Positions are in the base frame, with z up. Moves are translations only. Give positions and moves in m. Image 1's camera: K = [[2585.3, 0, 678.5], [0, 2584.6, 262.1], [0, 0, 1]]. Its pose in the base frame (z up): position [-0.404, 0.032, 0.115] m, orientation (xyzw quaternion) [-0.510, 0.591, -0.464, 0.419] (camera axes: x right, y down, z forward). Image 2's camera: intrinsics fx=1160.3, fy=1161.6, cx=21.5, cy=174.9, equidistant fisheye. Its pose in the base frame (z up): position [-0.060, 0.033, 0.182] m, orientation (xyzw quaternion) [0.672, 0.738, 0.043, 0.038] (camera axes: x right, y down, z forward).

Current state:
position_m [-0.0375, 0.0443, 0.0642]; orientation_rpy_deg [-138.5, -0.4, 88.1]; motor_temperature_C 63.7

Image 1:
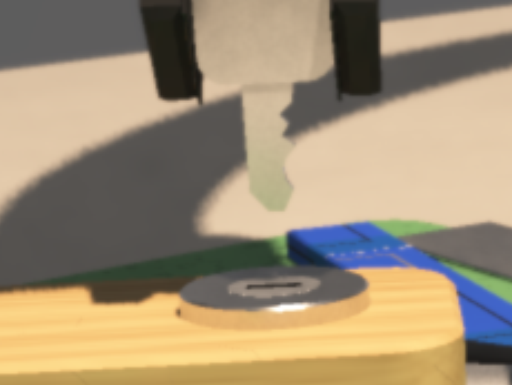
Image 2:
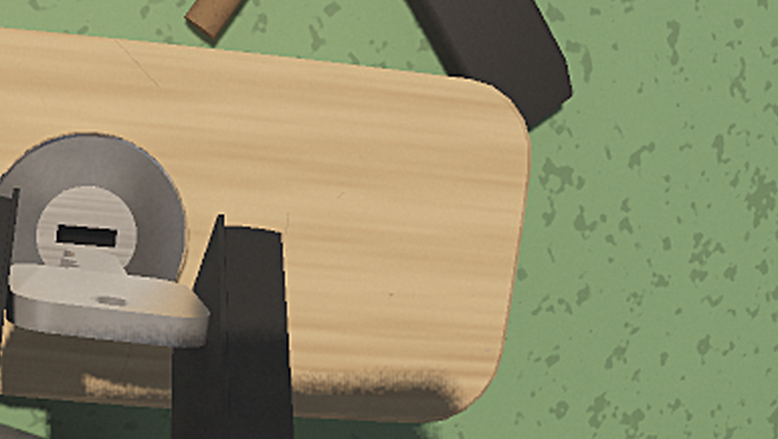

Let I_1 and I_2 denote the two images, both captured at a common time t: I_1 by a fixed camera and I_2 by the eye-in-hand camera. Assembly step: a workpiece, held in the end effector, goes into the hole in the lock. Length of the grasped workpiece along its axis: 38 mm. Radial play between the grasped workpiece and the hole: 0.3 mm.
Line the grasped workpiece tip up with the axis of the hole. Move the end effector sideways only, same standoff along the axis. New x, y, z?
[-0.0381, 0.0453, 0.0642]
